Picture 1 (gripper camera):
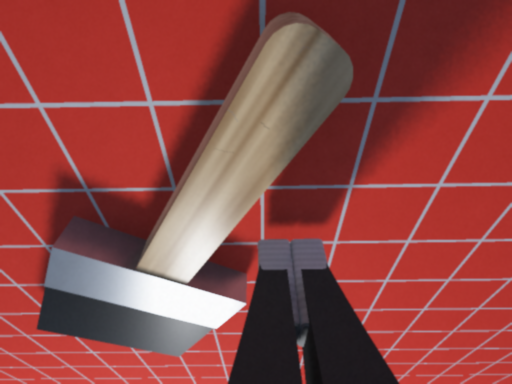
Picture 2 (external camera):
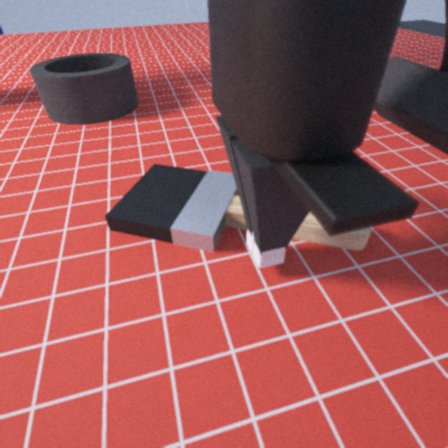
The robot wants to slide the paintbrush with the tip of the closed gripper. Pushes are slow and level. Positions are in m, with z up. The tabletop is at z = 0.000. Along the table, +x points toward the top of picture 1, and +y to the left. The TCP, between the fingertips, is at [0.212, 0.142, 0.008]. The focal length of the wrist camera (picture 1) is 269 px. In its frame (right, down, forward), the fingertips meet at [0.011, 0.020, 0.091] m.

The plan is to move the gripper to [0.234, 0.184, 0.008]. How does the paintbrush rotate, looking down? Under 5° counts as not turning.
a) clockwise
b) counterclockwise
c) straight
b

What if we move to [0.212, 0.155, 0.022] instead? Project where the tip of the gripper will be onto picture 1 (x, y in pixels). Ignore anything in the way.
[247, 291]
